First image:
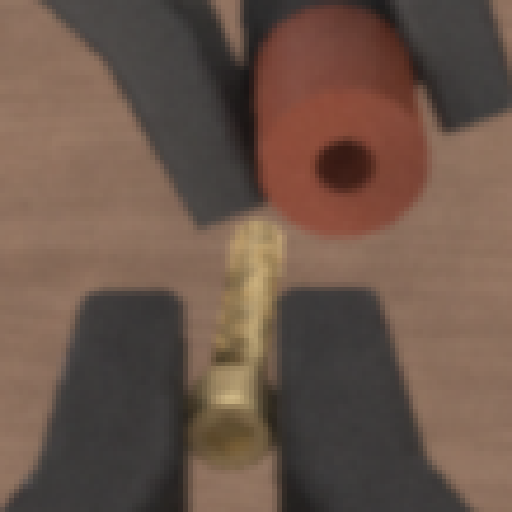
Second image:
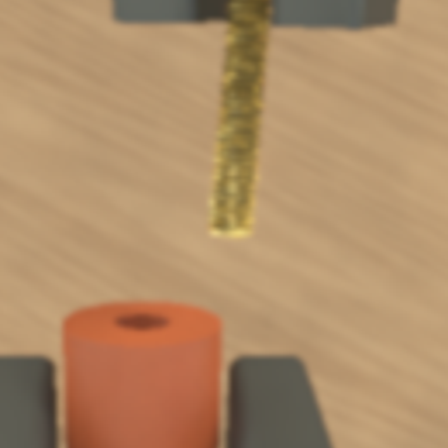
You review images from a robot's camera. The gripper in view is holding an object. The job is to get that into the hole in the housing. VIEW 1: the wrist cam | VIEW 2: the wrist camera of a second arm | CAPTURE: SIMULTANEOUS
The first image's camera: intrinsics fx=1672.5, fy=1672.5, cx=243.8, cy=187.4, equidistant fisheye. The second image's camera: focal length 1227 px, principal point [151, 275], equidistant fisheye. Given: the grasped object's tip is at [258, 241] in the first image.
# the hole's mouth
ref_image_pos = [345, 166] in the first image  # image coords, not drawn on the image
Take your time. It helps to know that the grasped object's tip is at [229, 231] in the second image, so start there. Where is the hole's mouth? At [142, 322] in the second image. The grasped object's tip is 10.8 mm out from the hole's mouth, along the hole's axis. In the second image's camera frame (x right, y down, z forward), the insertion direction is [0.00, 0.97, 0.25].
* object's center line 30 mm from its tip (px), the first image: [231, 414]
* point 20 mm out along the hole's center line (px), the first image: [359, 272]
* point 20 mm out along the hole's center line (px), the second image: [142, 143]
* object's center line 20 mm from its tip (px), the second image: [246, 48]
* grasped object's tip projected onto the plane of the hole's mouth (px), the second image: [227, 326]
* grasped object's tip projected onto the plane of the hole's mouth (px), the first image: [256, 185]

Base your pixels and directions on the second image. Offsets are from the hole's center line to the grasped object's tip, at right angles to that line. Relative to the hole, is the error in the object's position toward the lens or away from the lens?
Toward the lens

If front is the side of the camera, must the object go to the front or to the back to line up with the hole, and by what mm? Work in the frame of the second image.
To the back, 1.3 mm.

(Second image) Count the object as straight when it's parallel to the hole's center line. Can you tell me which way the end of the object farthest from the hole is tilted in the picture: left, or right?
Right

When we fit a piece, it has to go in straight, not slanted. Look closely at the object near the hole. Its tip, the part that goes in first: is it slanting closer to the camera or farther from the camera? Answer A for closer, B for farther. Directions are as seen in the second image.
B

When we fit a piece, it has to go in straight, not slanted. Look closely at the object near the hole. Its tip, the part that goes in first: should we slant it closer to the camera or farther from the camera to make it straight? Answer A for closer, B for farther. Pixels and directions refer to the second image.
A
